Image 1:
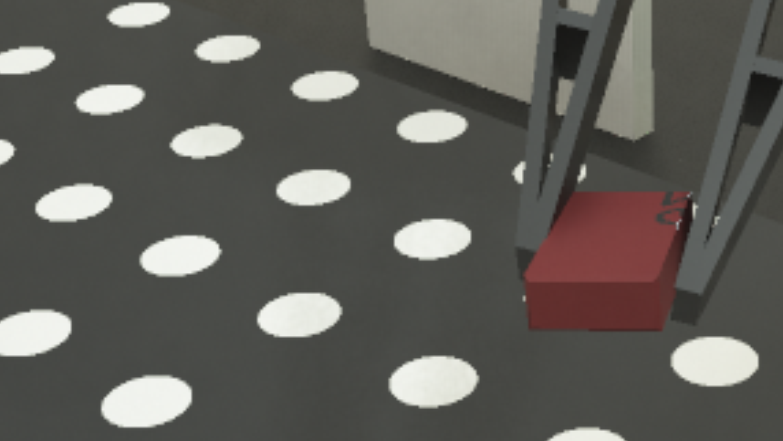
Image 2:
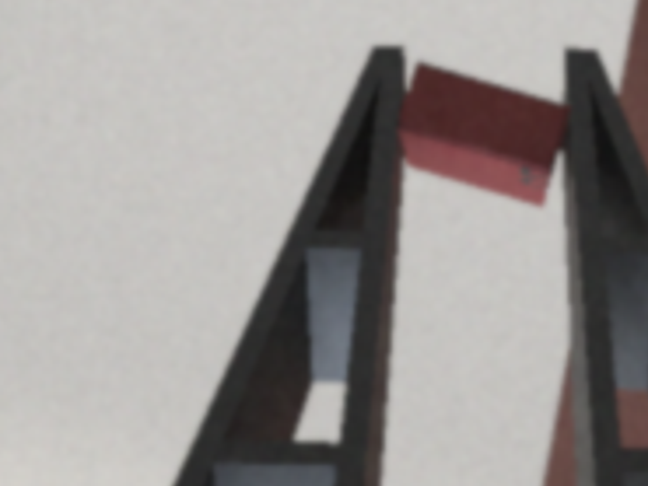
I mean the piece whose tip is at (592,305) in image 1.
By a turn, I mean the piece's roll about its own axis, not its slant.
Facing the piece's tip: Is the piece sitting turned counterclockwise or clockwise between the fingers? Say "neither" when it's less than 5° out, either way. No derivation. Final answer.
Counterclockwise

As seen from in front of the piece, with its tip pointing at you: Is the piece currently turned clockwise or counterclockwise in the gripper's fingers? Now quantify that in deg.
16° counterclockwise

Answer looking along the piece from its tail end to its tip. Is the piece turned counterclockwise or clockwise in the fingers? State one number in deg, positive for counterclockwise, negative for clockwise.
-16

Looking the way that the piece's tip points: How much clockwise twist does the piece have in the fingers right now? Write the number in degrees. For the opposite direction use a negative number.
16

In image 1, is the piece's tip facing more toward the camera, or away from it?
Toward
